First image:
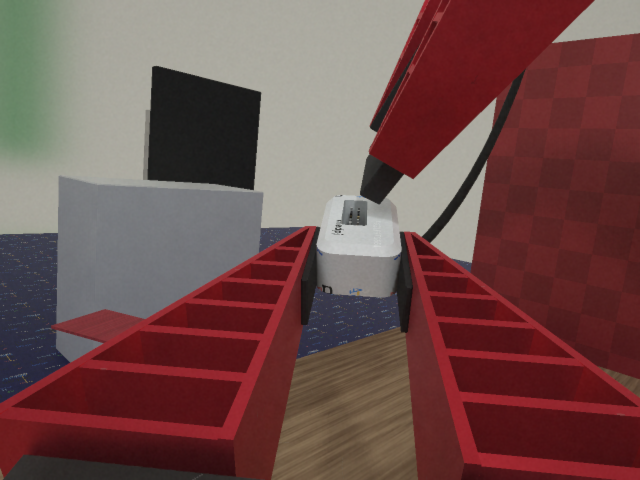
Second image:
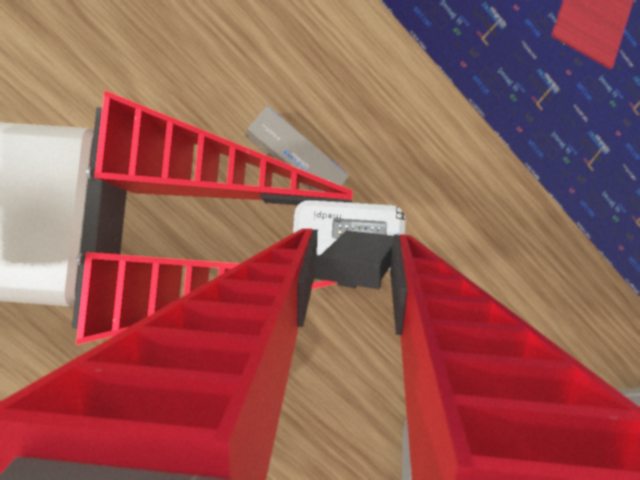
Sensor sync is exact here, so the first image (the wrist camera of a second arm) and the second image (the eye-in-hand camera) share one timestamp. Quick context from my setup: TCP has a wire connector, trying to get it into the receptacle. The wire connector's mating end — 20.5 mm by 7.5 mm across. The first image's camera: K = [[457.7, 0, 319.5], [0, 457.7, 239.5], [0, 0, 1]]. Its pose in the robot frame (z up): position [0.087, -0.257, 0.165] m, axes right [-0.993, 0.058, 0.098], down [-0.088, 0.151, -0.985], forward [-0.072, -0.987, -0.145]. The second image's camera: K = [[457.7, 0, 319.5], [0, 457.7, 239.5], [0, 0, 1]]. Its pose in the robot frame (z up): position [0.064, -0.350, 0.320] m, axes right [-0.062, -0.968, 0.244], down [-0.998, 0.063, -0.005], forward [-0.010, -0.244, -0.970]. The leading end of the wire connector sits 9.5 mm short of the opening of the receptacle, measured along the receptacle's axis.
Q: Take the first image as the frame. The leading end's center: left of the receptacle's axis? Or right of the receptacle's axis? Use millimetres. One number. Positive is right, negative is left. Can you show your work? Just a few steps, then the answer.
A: Leading end at (372, 180), receptacle at (354, 212)
Gap along the axis ≈ 9.5 mm
Pushed straight in, it lands at (370, 207)
Its miss has a component of 15.6 px right
Scale that way ≈ 2.99 px/mm
Offset = 15.6 / 2.99 = 5.2 mm
=> 5.2
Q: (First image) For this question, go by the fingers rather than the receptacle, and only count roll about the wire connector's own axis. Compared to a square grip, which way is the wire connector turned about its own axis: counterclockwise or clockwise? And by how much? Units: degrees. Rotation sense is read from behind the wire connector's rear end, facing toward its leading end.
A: 5° counterclockwise
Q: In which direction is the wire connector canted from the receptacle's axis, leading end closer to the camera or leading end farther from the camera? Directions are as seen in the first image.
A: farther
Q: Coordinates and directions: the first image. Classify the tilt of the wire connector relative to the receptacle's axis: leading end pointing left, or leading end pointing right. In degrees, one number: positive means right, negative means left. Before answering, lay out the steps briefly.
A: Leading end at (372, 180)
10 mm back along its center line: (388, 159)
If it were straight, that would be at (374, 151)
The difference has a component of 14.1 px right
At about 3.17 px/mm, that's 14.1 / 3.17 = 4.4 mm
Its rear end leans asin(4.4 / 10) = 26° that way, so its leading end points left
=> -26
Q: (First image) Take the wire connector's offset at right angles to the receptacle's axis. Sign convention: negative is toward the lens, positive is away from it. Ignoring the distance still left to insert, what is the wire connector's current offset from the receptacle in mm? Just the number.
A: 4.8
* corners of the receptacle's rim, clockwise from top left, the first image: (344, 199), (367, 200), (366, 226), (340, 224)
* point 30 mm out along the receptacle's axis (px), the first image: (359, 120)
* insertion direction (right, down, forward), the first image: [-0.02, 0.89, 0.45]
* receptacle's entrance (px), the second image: (359, 229)
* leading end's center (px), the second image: (372, 242)
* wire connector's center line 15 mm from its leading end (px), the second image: (358, 258)
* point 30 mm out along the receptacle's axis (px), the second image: (360, 220)
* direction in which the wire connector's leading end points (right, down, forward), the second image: [0.41, -0.35, 0.84]
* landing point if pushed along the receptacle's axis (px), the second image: (371, 244)
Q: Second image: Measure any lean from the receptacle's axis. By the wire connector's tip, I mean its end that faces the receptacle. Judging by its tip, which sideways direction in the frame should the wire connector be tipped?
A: Left
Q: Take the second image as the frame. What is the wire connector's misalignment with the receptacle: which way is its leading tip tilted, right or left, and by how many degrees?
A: Right, 20 degrees
